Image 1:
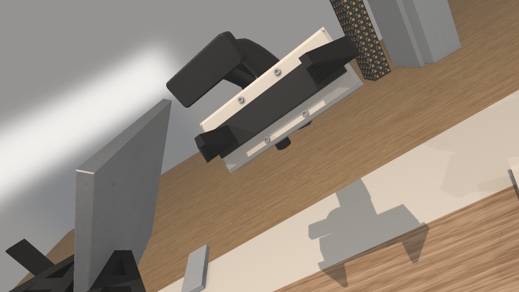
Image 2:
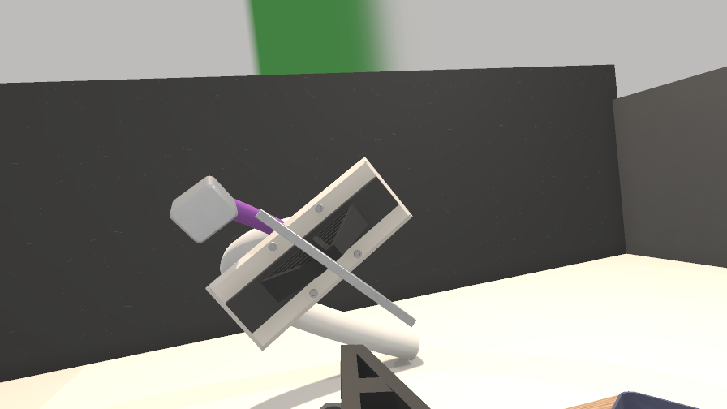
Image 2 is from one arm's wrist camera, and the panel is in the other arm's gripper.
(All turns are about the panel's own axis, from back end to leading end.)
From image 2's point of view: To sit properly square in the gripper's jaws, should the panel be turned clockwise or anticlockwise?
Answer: Clockwise
